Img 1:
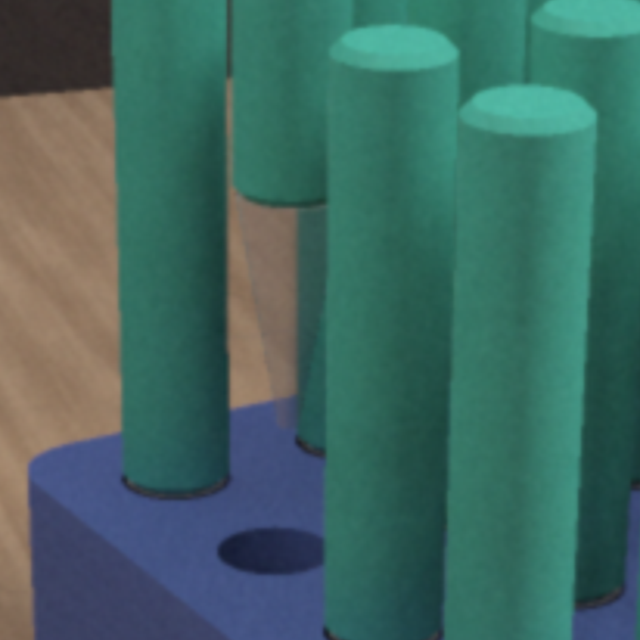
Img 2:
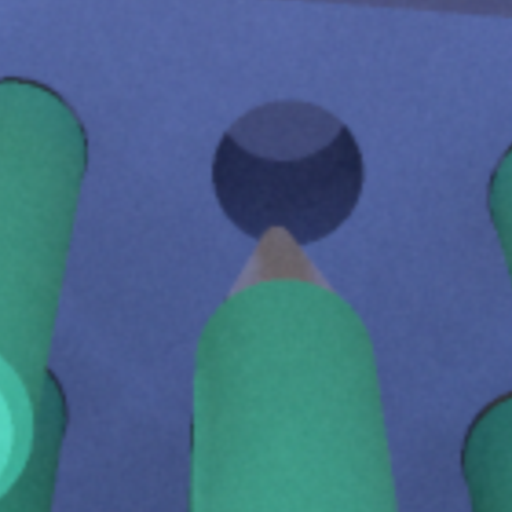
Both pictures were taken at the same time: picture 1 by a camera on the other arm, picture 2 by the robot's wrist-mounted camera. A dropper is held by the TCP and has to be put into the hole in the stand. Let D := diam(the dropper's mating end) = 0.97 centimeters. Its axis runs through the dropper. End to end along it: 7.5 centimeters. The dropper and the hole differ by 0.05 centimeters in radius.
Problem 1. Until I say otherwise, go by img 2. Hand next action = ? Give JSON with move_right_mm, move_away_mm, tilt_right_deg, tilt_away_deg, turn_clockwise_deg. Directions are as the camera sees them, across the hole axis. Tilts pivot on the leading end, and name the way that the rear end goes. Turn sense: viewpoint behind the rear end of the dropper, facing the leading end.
{"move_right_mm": 1.0, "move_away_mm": -0.8, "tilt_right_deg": 0, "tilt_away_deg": -1, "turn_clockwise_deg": 0}
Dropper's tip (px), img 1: [288, 424]
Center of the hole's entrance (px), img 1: [274, 550]
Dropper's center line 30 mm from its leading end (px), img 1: [291, 101]
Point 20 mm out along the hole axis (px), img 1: [274, 348]
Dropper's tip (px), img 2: [276, 240]
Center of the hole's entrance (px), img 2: [288, 173]
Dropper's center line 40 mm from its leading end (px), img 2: [292, 485]
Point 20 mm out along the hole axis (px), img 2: [293, 262]
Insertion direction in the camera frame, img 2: [0.01, -0.16, 0.99]
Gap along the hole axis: 12.7 mm
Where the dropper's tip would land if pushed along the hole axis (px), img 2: [274, 184]
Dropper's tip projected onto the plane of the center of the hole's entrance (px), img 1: [287, 552]
